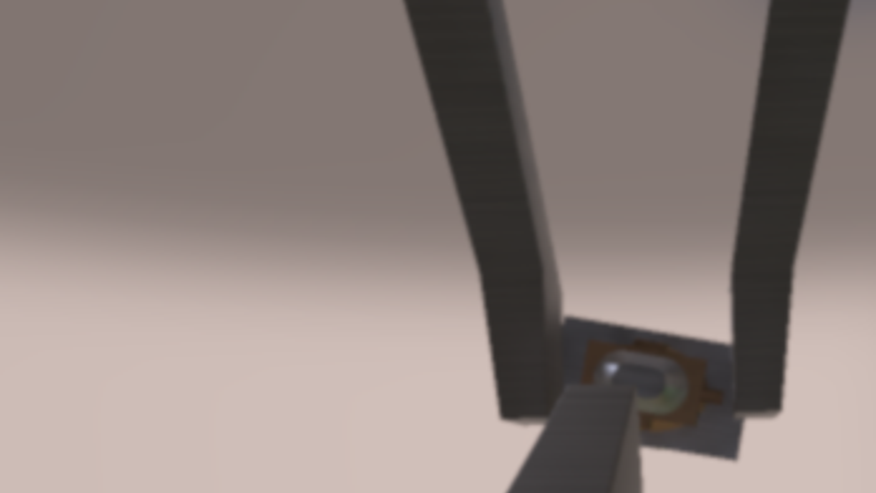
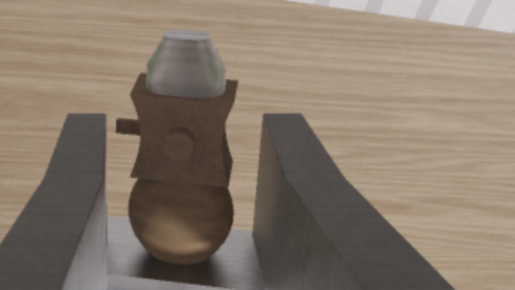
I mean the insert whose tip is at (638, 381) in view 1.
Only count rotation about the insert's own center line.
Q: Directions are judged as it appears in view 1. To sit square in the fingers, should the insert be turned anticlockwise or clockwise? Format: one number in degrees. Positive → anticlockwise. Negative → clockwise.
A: 12

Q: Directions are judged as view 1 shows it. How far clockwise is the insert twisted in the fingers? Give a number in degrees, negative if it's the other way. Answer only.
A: 12

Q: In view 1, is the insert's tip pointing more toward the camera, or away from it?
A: toward
